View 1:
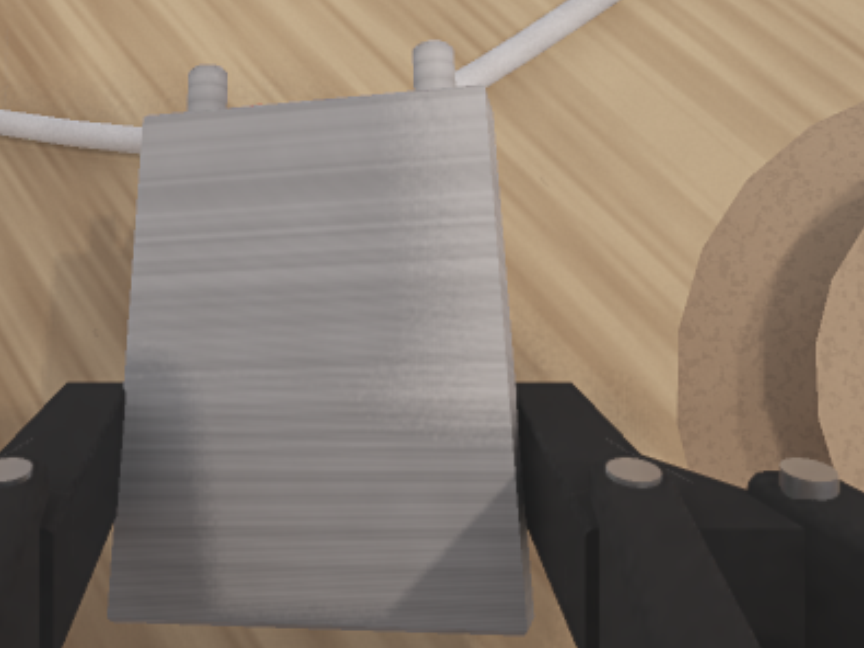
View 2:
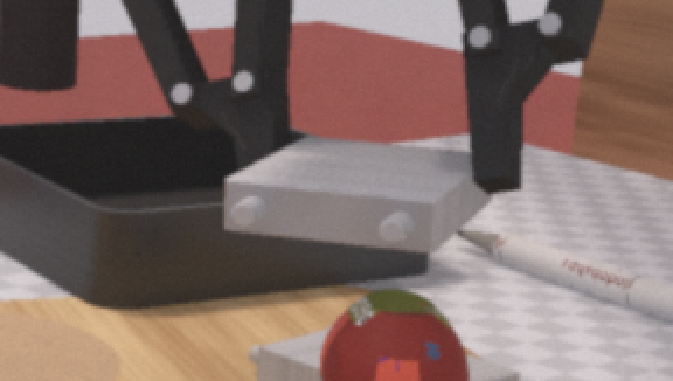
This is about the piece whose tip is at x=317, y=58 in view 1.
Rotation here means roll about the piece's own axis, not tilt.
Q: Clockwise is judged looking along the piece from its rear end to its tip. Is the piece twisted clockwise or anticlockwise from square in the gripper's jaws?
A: anticlockwise
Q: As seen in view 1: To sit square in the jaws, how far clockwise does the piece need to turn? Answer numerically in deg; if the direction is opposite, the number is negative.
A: +15
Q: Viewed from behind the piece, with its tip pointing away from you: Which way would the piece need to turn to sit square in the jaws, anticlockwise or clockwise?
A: clockwise
